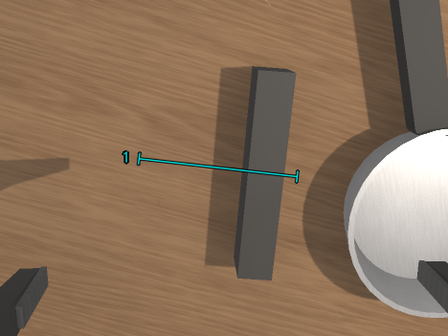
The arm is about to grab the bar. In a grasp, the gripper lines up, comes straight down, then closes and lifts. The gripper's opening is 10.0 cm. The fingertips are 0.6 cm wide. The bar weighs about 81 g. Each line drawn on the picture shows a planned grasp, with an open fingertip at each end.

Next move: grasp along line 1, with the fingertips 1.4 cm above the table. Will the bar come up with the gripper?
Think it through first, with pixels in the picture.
Open fingertips: (139, 158) and (297, 176)
Way in: clear.
The fingers overlap it by 1.7 cm from their tips.
Width at the pads: 2.1 cm
Once gripped, the pads press on it head-on.
Weight: about 81 g
Center of mass: (262, 173), 0.1 cm horizontally from the middle of where it's gripped
The pads can hold that.
Answer: Yes.
